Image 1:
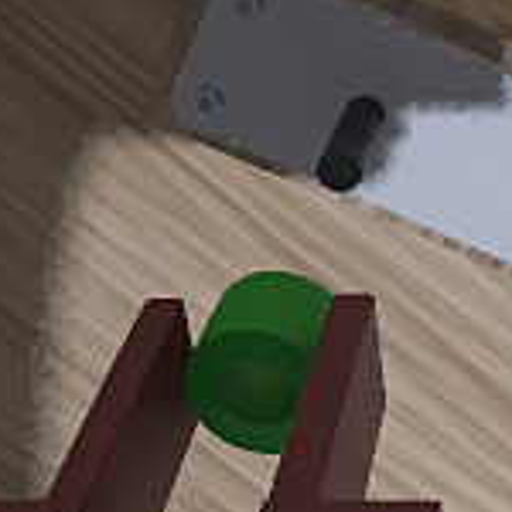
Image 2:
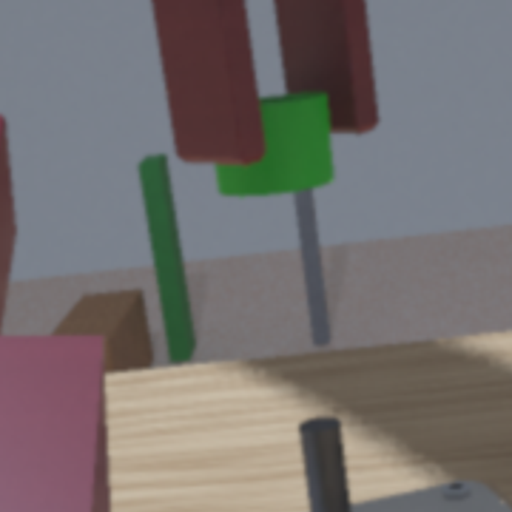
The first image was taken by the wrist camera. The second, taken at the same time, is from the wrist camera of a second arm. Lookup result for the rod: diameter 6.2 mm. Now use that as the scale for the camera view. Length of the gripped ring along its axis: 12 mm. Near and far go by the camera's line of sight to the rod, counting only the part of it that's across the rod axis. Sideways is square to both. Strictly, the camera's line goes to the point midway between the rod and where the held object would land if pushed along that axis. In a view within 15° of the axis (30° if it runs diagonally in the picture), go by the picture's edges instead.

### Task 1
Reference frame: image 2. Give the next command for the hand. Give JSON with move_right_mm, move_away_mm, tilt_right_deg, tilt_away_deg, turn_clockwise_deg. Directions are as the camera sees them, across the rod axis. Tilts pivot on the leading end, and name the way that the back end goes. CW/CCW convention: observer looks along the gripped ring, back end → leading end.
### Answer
{"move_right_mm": 1.7, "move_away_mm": -1.9, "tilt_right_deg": -1, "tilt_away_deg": -2, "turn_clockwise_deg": 0}

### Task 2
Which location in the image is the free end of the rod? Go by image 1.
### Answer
[338, 172]

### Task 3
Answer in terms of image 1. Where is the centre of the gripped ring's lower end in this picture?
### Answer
[283, 331]

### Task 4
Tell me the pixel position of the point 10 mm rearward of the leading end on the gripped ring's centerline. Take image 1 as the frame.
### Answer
[260, 384]

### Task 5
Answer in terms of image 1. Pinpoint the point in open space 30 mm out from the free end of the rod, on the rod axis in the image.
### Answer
[289, 289]

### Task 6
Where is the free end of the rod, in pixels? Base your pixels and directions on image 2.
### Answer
[319, 423]

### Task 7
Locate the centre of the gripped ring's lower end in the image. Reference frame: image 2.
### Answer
[276, 186]

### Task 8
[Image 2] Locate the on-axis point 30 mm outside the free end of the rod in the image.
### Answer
[293, 221]

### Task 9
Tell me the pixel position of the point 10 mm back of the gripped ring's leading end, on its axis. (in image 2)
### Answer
[268, 113]

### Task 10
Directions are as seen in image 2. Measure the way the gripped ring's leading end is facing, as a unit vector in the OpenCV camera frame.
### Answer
[0.11, 0.96, 0.27]

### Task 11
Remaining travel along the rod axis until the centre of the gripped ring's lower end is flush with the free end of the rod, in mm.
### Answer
34.8 mm

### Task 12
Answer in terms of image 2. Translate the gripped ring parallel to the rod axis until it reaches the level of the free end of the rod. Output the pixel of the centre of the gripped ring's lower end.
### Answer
[307, 420]

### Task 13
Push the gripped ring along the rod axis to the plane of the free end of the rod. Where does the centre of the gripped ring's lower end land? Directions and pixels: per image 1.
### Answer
[340, 189]
